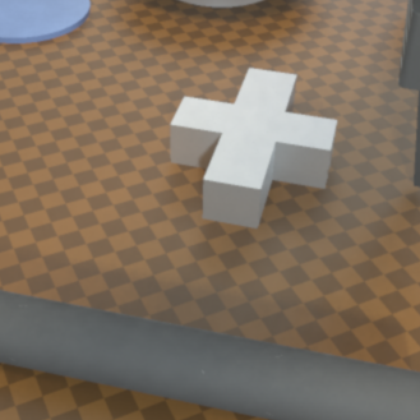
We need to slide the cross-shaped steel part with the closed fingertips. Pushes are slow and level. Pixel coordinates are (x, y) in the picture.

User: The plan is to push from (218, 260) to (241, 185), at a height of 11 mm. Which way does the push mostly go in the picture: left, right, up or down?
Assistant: up

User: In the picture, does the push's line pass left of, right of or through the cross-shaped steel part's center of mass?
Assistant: Through it

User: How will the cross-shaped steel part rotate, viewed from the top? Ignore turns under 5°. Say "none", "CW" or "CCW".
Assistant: none
